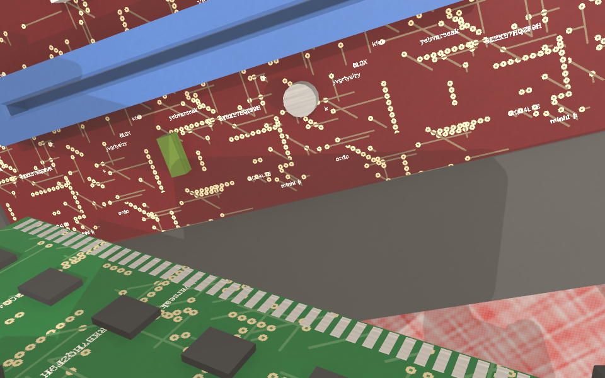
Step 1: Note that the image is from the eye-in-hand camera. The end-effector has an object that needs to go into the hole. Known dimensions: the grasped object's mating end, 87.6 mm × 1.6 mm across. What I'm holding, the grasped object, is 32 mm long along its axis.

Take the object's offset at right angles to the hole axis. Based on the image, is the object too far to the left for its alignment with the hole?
No
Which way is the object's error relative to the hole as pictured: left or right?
Right
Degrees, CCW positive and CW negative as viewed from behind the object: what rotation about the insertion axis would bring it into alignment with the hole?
18°
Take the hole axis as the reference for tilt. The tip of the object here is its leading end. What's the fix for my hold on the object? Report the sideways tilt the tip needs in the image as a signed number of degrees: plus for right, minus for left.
-17°
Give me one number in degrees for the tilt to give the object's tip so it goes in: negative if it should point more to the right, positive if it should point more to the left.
+17°
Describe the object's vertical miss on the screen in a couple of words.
Too far down
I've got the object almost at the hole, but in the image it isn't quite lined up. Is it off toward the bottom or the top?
bottom
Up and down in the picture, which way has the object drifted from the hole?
Down
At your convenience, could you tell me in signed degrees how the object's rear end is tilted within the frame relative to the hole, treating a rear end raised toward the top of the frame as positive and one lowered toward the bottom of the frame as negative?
-5°
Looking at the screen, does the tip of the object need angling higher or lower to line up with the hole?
Lower
